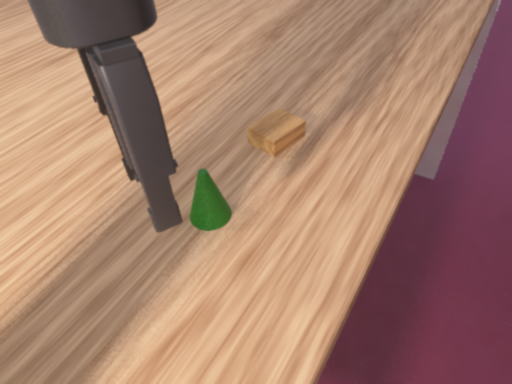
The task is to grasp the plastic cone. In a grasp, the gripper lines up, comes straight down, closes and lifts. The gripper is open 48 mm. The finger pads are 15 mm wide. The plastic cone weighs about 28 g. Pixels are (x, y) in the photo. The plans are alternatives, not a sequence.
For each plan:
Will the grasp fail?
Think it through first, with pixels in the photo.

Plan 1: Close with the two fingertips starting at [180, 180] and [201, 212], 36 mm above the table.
Way in: clear.
The fingers overlap it by 6 mm from their tips.
They meet a corner or a slope.
That's too steep for friction to hold.
Answer: Yes

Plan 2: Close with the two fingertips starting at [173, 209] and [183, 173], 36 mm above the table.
Way in: clear.
Between the pads: nothing. They close 7 mm to the side of it.
Answer: Yes
